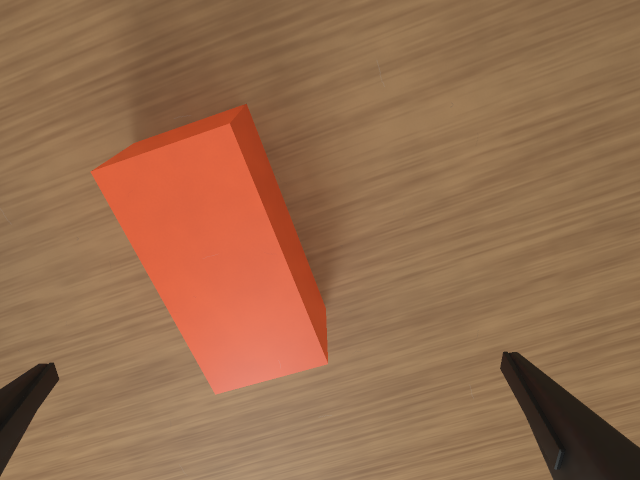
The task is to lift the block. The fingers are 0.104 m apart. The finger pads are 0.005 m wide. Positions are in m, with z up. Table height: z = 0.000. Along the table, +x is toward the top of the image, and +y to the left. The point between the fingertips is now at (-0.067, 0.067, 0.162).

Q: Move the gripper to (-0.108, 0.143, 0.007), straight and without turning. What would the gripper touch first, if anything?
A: The block

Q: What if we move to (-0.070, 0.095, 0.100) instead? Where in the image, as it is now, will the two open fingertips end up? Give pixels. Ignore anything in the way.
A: (69, 260) and (360, 253)
